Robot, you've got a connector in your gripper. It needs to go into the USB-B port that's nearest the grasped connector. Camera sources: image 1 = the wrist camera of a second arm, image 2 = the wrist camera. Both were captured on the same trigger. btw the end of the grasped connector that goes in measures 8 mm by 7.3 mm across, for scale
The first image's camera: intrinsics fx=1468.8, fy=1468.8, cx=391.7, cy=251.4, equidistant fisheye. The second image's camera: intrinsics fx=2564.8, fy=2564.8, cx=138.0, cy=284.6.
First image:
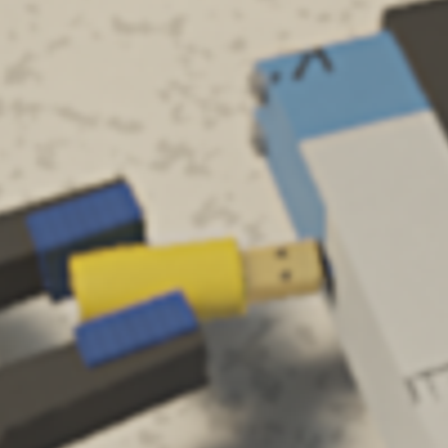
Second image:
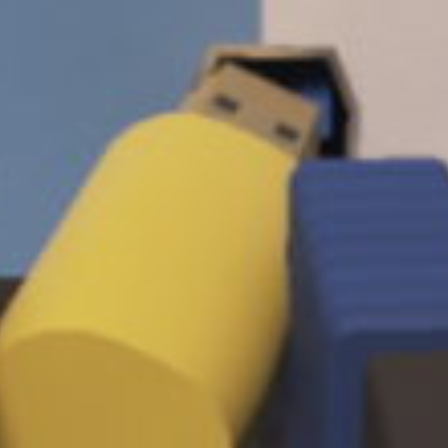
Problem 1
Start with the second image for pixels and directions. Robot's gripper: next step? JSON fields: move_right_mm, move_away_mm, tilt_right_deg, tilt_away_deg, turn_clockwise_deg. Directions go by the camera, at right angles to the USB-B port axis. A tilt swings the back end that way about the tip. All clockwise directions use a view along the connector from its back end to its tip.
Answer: {"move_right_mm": 1.3, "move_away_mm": -0.7, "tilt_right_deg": 9, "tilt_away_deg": 1, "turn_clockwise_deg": -23}
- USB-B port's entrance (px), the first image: (325, 267)
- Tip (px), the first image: (317, 265)
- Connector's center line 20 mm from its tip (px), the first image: (189, 281)
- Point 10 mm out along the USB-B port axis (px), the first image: (264, 284)
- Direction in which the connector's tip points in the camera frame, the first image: [0.97, -0.12, 0.19]
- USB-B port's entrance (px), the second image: (271, 122)
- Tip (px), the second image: (247, 139)
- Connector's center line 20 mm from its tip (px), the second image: (177, 282)
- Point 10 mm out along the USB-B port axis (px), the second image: (271, 191)
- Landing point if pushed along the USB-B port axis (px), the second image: (247, 133)
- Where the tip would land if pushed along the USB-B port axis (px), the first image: (322, 263)
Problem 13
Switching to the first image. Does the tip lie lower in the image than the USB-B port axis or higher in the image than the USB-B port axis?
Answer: Higher
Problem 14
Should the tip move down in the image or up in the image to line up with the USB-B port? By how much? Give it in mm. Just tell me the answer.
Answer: 0.8 mm down
